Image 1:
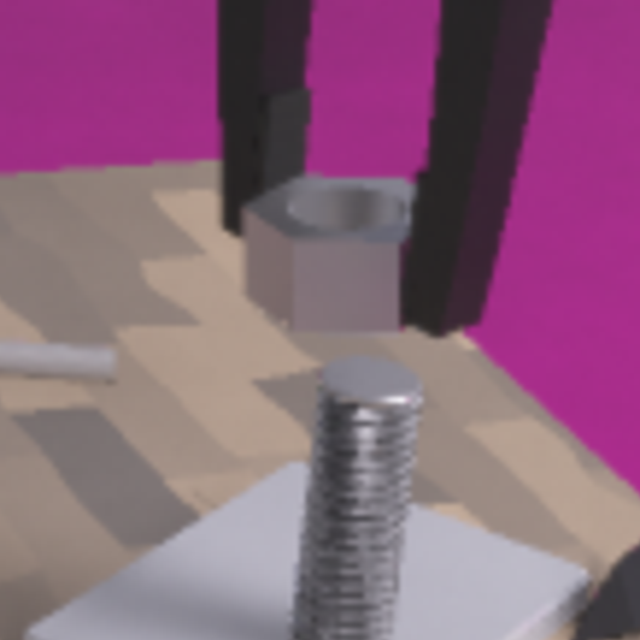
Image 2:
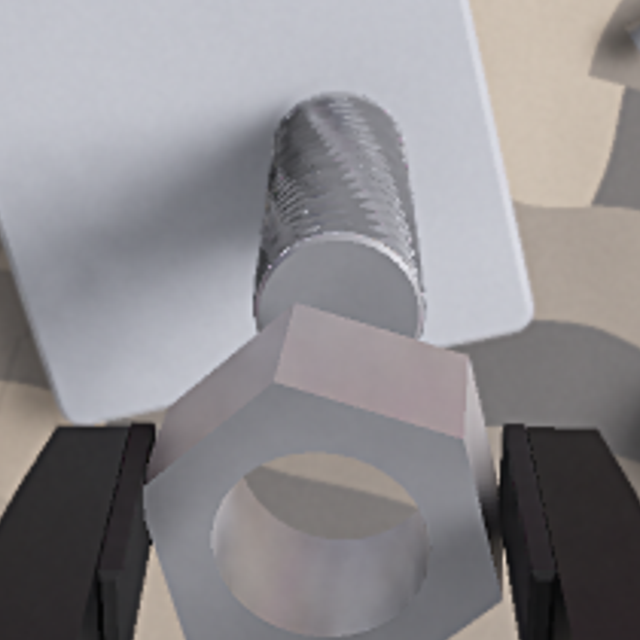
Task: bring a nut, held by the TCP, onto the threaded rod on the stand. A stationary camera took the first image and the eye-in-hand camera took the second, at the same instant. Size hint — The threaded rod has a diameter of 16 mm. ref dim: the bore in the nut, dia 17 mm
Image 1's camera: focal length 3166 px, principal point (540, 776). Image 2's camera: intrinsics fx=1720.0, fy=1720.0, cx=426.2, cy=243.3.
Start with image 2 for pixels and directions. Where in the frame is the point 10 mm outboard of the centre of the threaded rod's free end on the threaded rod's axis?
(339, 361)
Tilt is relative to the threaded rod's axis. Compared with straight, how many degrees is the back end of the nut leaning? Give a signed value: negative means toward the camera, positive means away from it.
+3°
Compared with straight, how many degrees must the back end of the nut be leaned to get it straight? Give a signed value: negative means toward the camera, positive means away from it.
-3°
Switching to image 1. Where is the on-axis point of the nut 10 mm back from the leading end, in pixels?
(347, 232)
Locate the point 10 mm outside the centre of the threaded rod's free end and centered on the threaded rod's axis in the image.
(378, 314)
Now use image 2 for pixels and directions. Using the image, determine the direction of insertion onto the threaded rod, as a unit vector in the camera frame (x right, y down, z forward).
[-0.05, -0.36, 0.93]
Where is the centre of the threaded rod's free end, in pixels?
(339, 314)
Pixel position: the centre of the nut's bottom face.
(338, 455)
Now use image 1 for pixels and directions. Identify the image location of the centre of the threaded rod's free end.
(371, 377)
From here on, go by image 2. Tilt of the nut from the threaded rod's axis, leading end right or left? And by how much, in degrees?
Right, 6°
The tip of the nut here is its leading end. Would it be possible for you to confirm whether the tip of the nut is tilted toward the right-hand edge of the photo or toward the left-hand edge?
It is tilted toward the right-hand edge.
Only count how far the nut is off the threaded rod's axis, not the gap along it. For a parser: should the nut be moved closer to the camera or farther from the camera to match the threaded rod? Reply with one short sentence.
It should be moved closer to the camera.
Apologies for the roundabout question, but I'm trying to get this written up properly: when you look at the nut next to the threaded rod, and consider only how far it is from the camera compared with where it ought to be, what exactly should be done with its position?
Move it closer to the camera
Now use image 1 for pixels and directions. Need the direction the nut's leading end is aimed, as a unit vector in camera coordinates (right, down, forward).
[-0.03, 0.86, 0.50]
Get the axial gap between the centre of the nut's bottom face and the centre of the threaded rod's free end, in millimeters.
13.9 mm
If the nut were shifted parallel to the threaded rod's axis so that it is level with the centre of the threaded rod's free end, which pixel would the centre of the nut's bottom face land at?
(338, 388)
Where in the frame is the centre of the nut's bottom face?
(348, 299)
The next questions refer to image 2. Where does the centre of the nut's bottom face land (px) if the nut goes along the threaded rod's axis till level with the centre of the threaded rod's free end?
(338, 383)
